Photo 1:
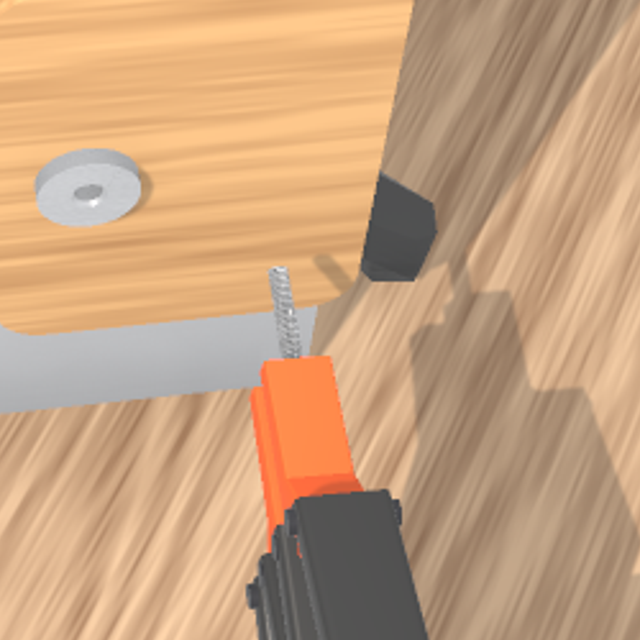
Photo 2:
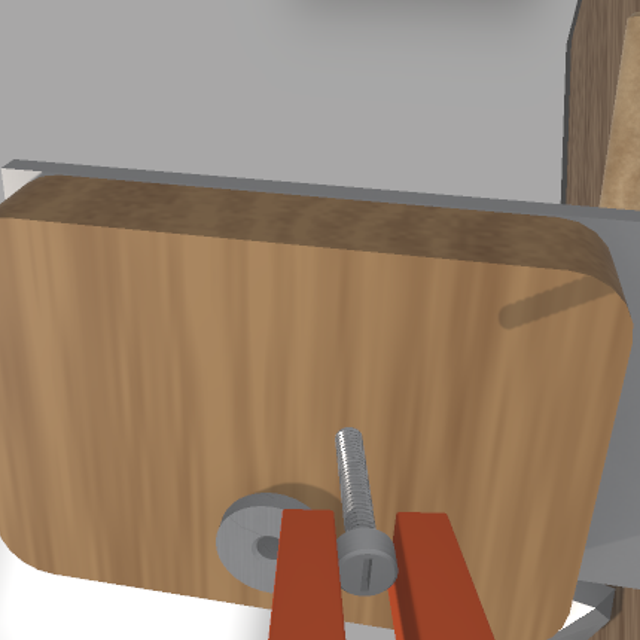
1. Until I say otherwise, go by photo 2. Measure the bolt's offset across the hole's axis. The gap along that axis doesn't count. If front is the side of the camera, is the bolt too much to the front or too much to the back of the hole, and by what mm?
Too much to the front, 37 mm.
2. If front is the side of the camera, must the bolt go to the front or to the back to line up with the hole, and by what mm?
To the back, 37 mm.
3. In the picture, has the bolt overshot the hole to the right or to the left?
It has overshot to the right.
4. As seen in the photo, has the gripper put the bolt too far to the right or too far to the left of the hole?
It has put it too far to the right.
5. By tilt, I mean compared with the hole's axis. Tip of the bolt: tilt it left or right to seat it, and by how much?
Right by 12°
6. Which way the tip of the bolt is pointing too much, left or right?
It points too much to the left.
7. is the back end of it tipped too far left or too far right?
right
